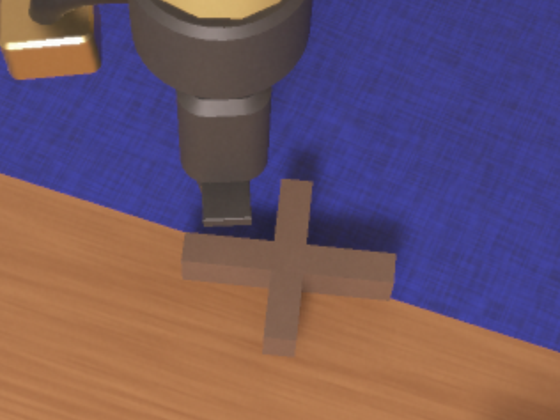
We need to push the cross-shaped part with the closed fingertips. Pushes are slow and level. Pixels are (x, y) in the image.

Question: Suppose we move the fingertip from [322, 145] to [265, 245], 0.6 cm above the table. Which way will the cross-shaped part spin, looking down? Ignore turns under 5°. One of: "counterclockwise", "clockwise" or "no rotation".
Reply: counterclockwise
